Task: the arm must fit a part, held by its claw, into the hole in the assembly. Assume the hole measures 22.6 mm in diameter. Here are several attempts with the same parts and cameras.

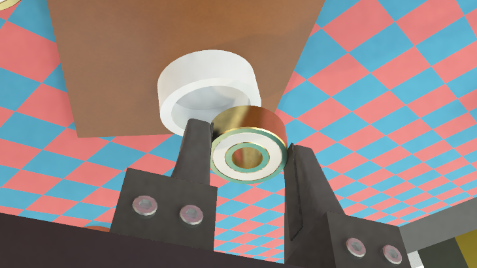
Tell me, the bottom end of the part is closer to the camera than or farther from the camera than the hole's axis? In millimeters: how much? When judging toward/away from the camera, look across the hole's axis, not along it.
4 mm farther

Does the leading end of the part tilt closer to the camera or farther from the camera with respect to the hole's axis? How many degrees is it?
16° farther

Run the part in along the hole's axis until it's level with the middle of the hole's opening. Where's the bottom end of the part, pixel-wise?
[242, 113]

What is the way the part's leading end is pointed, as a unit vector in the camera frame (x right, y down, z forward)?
[0.00, -0.69, 0.72]

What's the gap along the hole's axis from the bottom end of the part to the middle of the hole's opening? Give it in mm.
8 mm

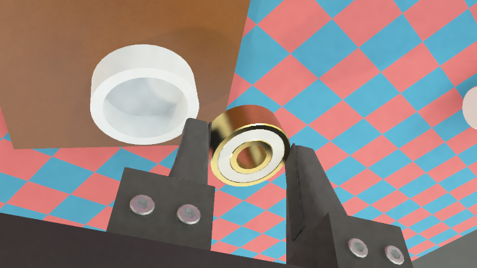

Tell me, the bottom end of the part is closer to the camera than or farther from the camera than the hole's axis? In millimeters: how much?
9 mm farther

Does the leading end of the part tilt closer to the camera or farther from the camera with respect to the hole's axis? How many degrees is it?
9° farther

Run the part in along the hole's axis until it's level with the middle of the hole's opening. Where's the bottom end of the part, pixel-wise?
[237, 116]

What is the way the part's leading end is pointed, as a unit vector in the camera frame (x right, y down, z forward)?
[-0.28, -0.62, 0.74]

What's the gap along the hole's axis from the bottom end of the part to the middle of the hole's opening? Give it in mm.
8 mm

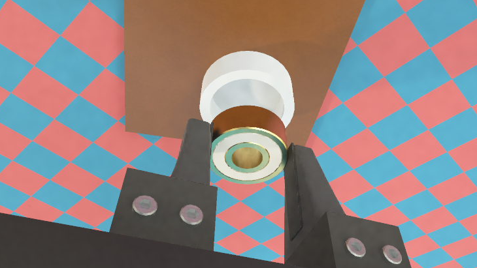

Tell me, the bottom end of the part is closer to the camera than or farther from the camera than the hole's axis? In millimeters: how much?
0 mm

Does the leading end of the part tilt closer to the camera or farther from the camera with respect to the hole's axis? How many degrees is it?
0°

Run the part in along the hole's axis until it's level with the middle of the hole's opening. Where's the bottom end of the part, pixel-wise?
[247, 109]

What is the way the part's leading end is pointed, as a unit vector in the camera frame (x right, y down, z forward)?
[0.00, -0.69, 0.72]

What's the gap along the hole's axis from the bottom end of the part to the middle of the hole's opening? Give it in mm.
12 mm

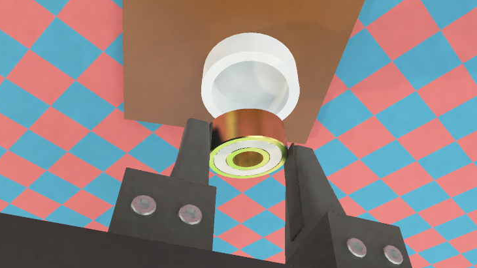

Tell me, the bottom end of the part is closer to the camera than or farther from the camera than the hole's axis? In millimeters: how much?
5 mm farther

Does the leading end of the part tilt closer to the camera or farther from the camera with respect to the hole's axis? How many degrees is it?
13° closer

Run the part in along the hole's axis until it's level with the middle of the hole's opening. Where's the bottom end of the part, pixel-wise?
[245, 107]

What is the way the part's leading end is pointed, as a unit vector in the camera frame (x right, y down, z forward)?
[-0.09, -0.83, 0.55]

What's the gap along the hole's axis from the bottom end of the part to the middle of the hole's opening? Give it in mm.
11 mm

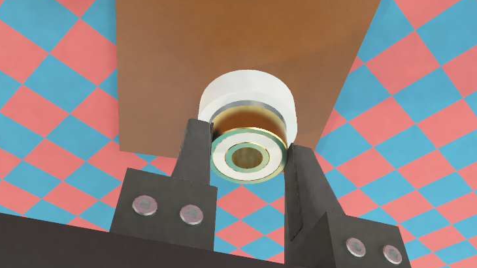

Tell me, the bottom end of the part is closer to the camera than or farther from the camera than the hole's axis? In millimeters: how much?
0 mm

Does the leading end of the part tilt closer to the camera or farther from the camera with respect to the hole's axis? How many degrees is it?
0°

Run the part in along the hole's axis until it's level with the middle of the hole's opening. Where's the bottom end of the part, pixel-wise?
[247, 130]

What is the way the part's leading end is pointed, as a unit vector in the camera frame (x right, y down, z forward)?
[-0.01, -0.69, 0.72]

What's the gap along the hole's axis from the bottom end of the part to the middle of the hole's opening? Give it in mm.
2 mm

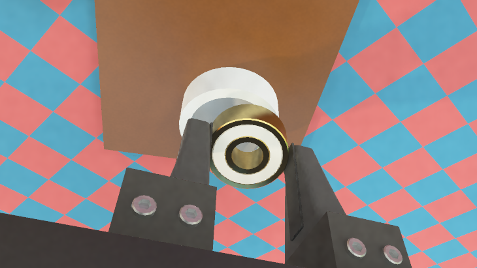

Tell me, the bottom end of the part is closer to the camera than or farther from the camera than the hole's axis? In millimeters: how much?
1 mm farther

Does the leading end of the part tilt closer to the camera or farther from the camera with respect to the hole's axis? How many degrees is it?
14° farther

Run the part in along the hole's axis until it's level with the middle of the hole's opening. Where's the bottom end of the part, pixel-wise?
[247, 132]

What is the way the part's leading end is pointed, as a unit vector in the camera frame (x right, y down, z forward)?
[0.01, -0.49, 0.87]

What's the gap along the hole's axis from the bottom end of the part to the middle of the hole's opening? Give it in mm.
3 mm

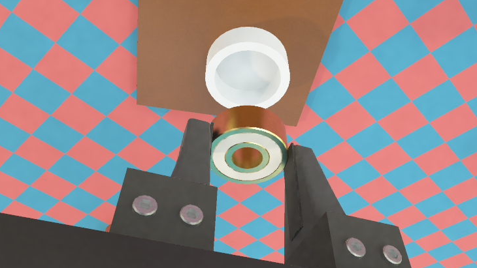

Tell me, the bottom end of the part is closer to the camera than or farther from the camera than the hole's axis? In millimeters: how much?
2 mm closer

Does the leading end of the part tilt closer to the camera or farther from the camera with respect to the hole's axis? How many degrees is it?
0°

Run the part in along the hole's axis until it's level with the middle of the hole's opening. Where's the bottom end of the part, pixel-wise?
[245, 74]

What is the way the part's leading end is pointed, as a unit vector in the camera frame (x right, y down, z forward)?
[0.00, -0.69, 0.72]

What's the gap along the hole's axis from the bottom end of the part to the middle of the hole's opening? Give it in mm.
30 mm

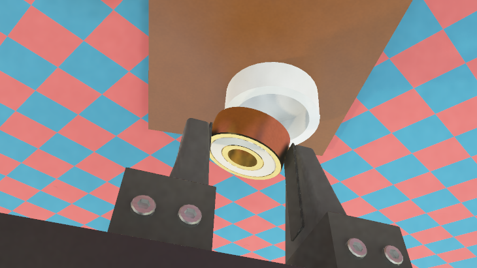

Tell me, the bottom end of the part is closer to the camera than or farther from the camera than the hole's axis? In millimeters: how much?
4 mm closer

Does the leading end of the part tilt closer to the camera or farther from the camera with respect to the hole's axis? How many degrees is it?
4° closer

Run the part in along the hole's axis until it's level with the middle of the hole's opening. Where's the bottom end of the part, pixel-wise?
[253, 111]

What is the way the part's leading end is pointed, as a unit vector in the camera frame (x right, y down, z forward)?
[0.30, -0.79, 0.53]

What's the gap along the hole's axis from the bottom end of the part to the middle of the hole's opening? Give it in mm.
8 mm
